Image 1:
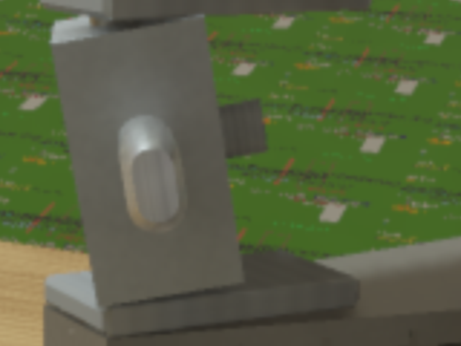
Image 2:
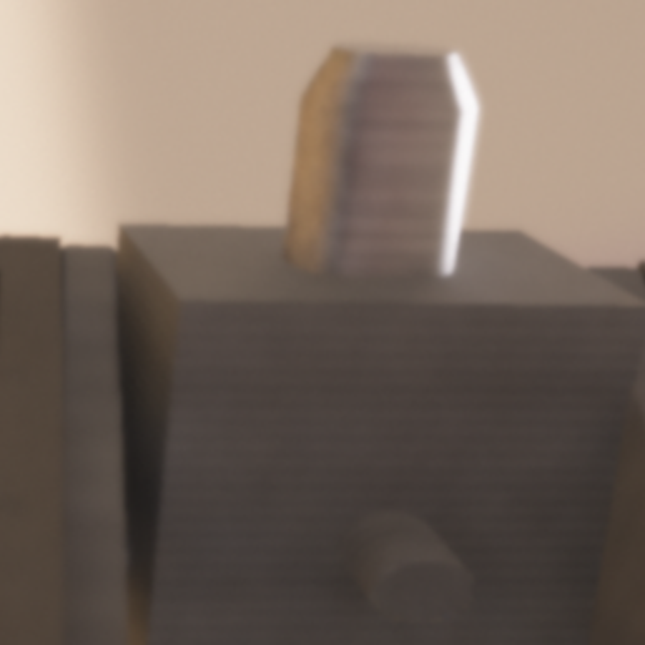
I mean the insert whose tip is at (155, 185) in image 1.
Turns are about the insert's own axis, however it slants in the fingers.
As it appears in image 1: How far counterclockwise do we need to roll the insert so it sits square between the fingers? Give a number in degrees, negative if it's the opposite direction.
-10

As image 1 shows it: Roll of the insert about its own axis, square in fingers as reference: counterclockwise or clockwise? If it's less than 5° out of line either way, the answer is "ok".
Counterclockwise

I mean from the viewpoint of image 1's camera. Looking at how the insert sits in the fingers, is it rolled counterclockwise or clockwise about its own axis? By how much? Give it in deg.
10° counterclockwise

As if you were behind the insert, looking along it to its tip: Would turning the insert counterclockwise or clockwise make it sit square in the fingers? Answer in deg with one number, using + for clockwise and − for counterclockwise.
-10
